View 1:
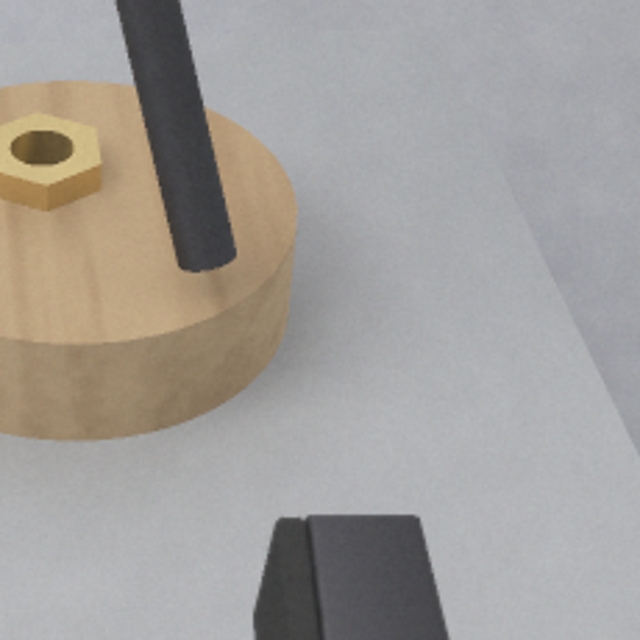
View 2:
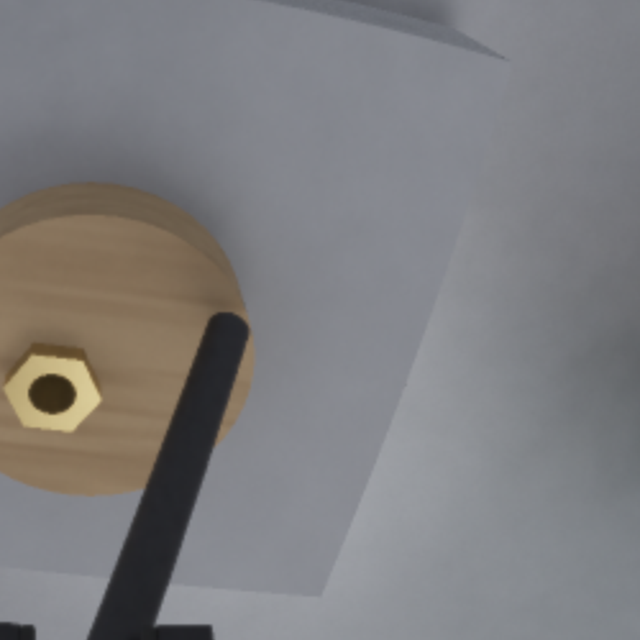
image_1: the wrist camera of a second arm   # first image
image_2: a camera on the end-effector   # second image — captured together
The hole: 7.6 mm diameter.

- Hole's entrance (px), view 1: [42, 147]
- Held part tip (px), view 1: [207, 258]
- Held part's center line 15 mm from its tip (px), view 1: [177, 129]
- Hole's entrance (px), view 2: [52, 394]
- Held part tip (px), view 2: [228, 329]
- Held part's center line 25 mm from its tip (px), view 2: [187, 447]
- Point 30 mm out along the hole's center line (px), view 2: [42, 522]
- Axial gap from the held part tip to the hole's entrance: 1 mm
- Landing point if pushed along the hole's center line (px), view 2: [227, 325]
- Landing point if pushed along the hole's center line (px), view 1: [206, 268]

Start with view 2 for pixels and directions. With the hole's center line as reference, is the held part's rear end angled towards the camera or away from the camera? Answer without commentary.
Away

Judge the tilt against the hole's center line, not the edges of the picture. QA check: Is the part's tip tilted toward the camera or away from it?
The tip is tilted 9° toward the camera.

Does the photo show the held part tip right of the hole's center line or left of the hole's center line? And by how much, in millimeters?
27 mm right

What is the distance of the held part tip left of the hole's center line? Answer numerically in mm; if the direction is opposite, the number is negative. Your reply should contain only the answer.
-27

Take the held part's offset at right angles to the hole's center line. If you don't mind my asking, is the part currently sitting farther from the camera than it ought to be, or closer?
closer

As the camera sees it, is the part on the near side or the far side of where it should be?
the near side

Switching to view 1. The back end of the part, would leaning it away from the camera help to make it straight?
No

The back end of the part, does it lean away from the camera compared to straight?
Yes
